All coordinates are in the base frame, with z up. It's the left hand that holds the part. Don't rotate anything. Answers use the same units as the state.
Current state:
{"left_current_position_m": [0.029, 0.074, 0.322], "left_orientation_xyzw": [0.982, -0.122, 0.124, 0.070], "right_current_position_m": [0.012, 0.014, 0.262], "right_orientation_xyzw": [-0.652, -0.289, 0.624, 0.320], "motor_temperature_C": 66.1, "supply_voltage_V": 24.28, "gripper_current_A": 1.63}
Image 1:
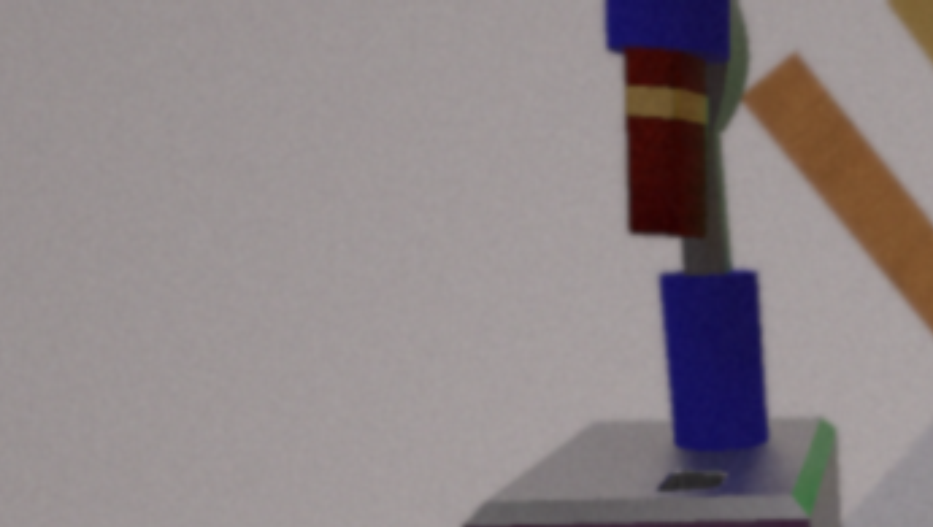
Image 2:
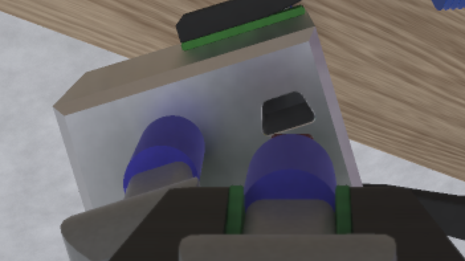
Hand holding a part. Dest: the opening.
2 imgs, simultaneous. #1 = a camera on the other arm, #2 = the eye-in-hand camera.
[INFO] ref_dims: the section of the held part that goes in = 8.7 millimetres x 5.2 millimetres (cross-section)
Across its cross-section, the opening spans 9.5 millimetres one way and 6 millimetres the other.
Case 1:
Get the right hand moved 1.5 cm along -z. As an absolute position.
[0.012, 0.014, 0.247]
